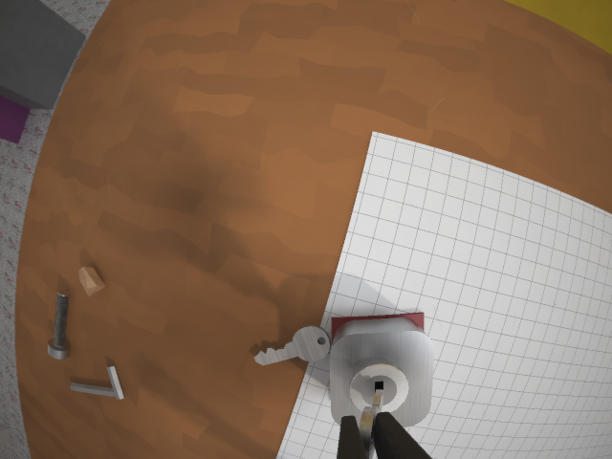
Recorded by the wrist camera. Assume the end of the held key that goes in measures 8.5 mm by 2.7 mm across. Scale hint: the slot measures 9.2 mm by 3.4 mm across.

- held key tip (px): [380, 392]
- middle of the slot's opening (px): [379, 391]
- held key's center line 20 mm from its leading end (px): [373, 417]
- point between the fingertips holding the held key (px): [364, 430]
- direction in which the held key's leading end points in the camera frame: [0.35, 0.08, 0.94]
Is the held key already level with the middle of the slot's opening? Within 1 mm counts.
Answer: yes
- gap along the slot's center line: 0 mm
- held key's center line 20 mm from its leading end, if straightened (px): [384, 417]
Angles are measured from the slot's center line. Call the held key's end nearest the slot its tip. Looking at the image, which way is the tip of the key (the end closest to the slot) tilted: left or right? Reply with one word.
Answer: right
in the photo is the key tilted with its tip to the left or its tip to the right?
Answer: right
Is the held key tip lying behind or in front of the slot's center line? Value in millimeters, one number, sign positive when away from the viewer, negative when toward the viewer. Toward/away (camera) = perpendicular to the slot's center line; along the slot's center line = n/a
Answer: 1
